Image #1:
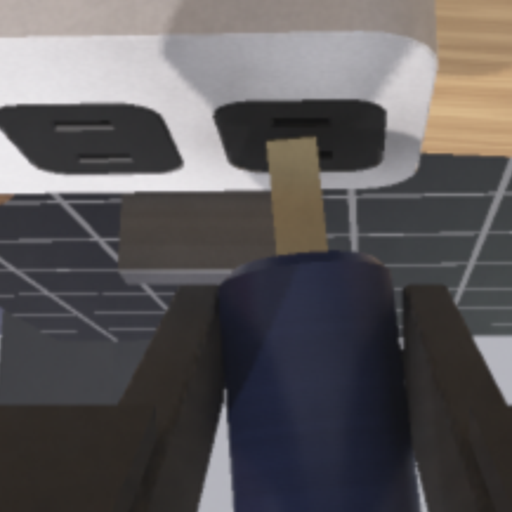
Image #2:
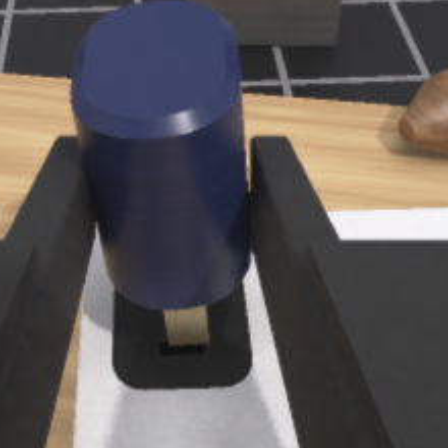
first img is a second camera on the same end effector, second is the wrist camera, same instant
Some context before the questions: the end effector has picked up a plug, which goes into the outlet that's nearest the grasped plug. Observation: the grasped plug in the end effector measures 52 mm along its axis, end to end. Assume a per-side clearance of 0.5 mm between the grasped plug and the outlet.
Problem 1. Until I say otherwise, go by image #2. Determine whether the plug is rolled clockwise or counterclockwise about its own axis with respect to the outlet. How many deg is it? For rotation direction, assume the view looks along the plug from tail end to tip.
clockwise, 2°
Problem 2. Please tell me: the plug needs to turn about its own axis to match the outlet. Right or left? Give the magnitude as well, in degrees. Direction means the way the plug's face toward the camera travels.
right, 2°
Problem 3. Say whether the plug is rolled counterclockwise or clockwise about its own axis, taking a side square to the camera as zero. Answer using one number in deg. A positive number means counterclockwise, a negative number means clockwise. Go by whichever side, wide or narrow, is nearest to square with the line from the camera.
-6
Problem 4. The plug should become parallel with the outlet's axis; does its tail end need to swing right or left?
right
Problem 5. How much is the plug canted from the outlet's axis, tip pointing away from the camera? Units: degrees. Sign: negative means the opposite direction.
0
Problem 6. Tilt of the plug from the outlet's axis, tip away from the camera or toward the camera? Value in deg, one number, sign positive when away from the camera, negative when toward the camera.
0
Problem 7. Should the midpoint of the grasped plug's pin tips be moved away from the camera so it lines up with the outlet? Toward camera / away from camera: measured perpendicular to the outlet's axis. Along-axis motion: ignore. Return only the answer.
yes
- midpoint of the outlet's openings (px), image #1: (302, 139)
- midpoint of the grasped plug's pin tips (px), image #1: (292, 155)
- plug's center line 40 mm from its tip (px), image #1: (322, 463)
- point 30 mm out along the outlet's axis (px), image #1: (302, 361)
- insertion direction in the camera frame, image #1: [0.00, -0.95, 0.32]
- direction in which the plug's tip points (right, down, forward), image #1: [-0.10, -0.94, 0.32]
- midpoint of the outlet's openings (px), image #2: (180, 313)
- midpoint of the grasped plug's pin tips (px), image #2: (189, 308)
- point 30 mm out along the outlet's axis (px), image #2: (180, 183)
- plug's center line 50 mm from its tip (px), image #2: (155, 66)
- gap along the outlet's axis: 2.6 mm
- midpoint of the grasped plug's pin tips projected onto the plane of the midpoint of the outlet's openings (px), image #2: (188, 318)
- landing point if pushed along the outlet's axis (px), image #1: (292, 137)
